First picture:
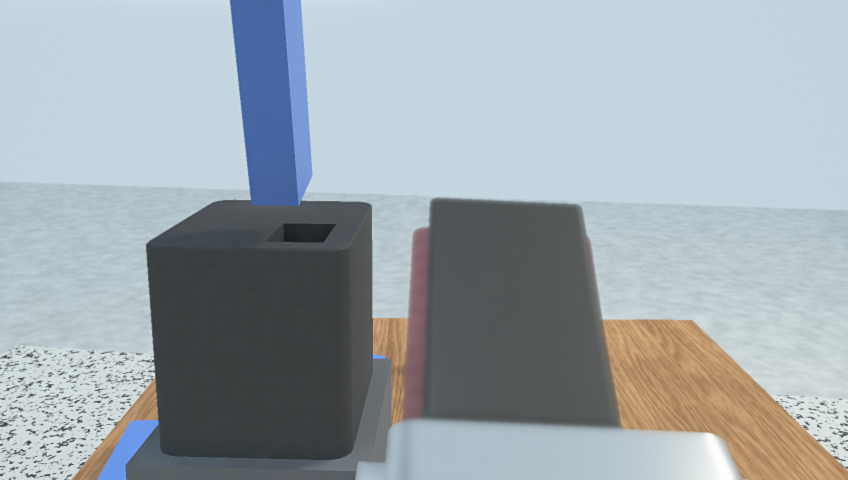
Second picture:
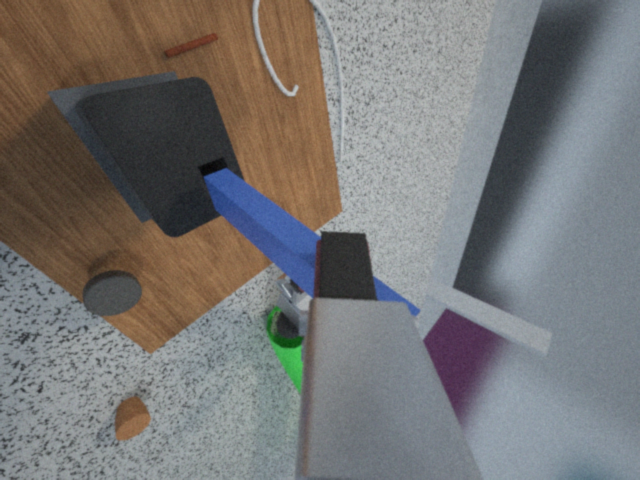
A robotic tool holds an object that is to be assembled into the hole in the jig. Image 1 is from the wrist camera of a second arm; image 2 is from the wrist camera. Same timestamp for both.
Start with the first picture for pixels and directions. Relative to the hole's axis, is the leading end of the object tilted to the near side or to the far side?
Far side
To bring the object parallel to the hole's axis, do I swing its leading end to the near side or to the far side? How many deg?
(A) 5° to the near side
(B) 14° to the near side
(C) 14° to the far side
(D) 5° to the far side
B
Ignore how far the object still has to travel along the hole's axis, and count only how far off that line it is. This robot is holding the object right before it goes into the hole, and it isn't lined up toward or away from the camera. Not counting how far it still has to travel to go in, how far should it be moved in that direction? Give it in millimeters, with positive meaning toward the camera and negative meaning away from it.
+1.0 mm
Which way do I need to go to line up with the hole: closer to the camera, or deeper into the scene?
Closer to the camera.
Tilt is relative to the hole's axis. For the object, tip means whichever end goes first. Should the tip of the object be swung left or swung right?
It should be swung left.
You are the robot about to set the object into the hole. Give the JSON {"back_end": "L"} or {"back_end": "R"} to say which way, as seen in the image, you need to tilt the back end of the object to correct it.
{"back_end": "R"}
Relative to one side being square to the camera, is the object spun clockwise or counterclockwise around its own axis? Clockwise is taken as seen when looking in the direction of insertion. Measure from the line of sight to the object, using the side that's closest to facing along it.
Clockwise
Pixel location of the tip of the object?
(283, 189)
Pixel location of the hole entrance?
(302, 232)
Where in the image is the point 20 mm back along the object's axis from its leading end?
(277, 117)
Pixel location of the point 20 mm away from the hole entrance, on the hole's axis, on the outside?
(300, 158)
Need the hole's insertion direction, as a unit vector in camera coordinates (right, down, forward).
[-0.01, 0.97, 0.22]
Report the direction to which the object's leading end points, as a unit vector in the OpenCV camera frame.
[0.00, 0.89, 0.46]
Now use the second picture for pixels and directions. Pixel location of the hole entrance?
(219, 181)
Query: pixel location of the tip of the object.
(220, 189)
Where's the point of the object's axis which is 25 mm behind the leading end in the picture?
(248, 212)
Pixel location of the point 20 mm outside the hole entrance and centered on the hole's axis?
(236, 189)
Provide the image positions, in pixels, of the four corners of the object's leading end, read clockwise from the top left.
(203, 176), (226, 168), (235, 200), (215, 209)
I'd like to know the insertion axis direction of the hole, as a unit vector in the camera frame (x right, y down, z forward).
[-0.70, -0.35, 0.63]
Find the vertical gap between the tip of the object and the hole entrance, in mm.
11.6 mm
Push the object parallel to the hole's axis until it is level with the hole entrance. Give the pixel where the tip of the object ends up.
(211, 185)
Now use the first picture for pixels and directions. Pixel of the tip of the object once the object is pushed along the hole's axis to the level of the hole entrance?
(284, 232)
